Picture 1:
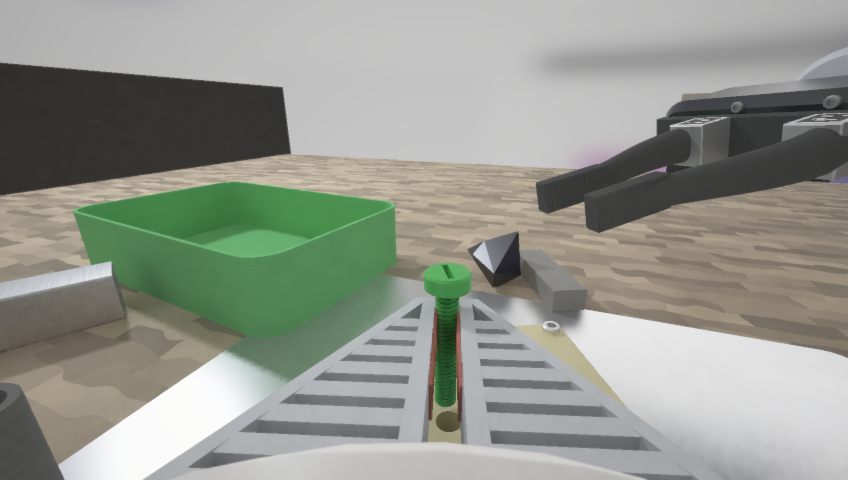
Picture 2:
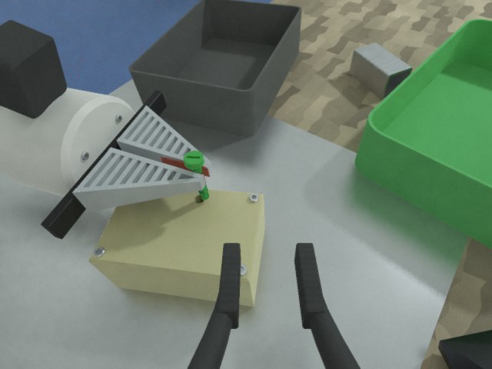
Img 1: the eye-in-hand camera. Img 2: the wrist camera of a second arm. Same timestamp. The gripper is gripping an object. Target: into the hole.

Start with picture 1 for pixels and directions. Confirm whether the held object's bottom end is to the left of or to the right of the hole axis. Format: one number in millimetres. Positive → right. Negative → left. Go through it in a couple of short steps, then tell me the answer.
Leading end at (445, 399), hole at (448, 421)
Gap along the axis ≈ 3.0 mm
Pushed straight in, it lands at (445, 408)
Its miss has a component of 3.7 px left
Scale that way ≈ 3.73 px/mm
Offset = 3.7 / 3.73 = 1.0 mm
Final answer: -1.0
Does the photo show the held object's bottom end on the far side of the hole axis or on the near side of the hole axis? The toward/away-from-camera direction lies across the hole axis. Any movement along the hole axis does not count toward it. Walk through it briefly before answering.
Picture 1: leading end at (445, 399), hole at (448, 421)
Picture 2: leading end at (205, 196), hole at (199, 199)
Let g be the gap along the axis, d the offset away from picture 1's camera, and s the offset to the right in picture 1
s ≈ -1.0 mm
In picture 1 it looks 5.2 mm out along the axis: 0.69 g + 0.73 d = 5.2
In picture 2 it looks 0.2 mm out along the axis: 0.61 g - 0.51 d - 0.61 s = 0.2
Solving: g = 3.0 mm, d = 4.3 mm
Final answer: far side
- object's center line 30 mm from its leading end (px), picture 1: (447, 301)
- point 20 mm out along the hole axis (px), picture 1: (450, 358)
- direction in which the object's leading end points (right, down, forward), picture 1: [0.00, 0.94, 0.33]
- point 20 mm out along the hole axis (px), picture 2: (193, 180)
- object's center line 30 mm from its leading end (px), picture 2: (196, 166)
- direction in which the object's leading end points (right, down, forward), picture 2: [0.06, 0.62, 0.78]
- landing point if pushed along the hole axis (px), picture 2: (205, 199)
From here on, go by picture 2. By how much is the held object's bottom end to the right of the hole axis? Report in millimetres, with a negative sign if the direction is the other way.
4.0
